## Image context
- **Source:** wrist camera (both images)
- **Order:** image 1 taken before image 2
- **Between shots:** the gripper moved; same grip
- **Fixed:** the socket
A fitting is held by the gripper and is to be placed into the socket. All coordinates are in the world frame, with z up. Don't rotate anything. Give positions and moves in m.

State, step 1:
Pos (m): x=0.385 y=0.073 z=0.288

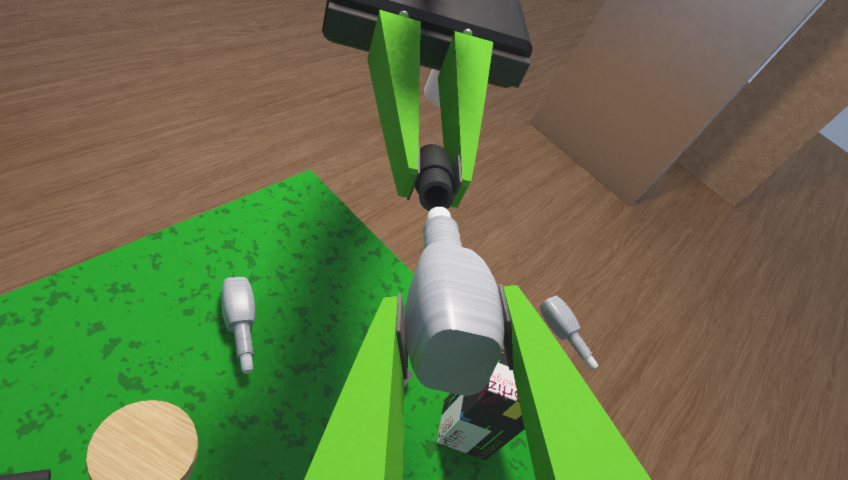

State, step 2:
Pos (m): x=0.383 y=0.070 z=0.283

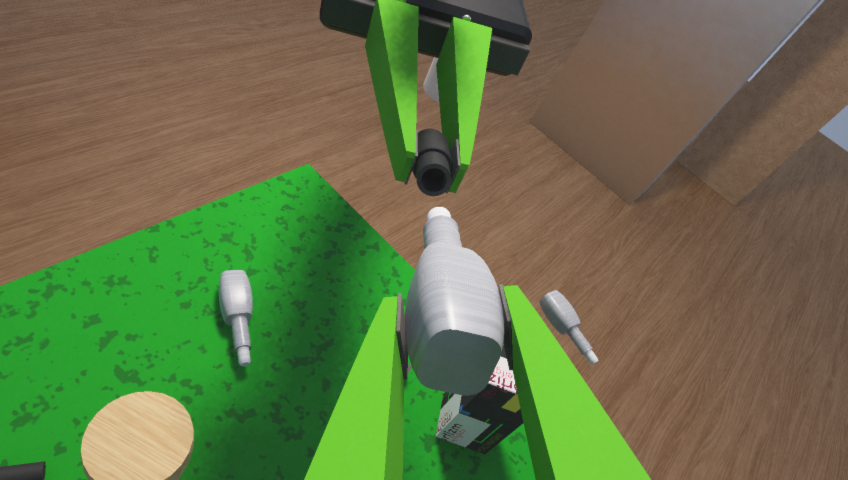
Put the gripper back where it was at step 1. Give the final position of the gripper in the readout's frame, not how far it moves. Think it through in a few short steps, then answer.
Now at x=0.383 y=0.070 z=0.283
Move by x=0.002 y=0.003 z=0.005
x: 0.383 + 0.002 = 0.385
y: 0.070 + 0.003 = 0.073
z: 0.283 + 0.005 = 0.288
So: x=0.385 y=0.073 z=0.288
